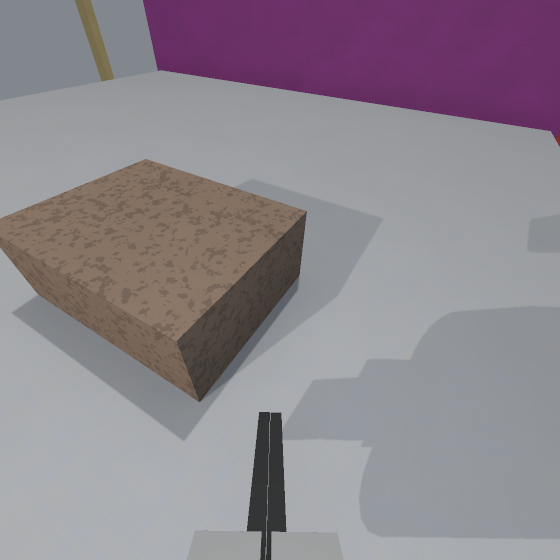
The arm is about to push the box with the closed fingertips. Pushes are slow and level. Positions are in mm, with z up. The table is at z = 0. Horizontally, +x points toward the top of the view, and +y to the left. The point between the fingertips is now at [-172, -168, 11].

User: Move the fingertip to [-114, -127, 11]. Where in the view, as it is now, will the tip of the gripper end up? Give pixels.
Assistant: [199, 318]

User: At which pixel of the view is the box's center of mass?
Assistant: [166, 254]

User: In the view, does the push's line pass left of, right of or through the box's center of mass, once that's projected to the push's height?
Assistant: Through it

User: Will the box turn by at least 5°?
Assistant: No
